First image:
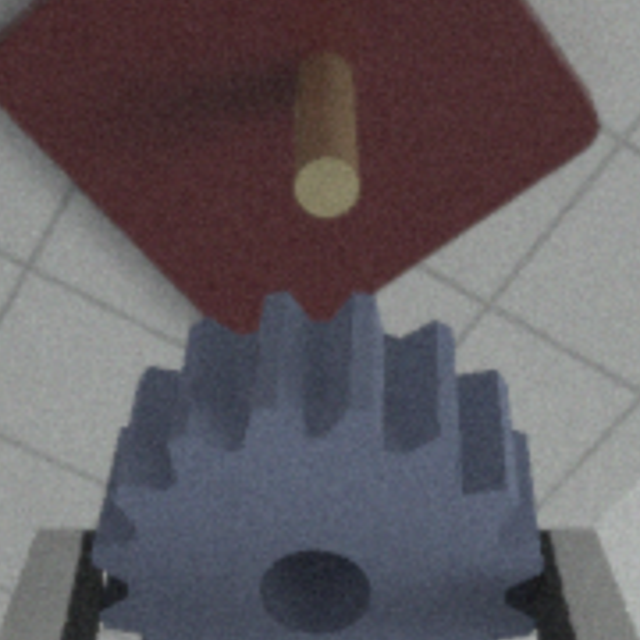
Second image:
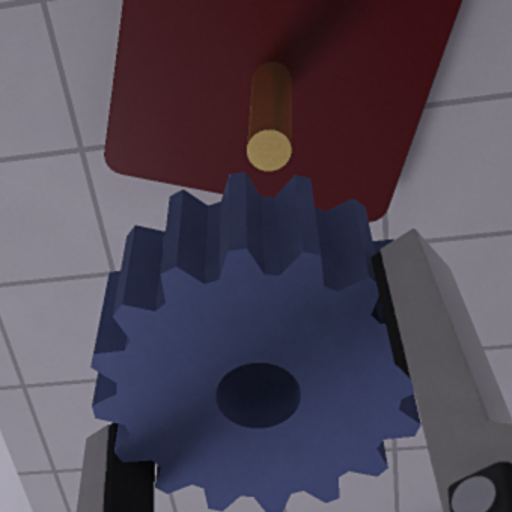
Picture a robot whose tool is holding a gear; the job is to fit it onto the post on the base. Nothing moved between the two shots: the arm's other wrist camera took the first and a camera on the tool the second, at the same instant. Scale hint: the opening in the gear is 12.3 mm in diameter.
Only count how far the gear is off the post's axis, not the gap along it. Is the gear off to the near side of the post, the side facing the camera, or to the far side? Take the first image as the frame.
far

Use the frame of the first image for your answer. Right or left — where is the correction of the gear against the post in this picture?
Right

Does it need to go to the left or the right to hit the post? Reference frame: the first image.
right

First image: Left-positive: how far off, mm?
1.3 mm

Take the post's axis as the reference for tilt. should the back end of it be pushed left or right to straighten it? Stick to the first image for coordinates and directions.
right

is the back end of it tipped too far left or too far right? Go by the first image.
left

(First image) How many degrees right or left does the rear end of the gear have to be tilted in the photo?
3° right.
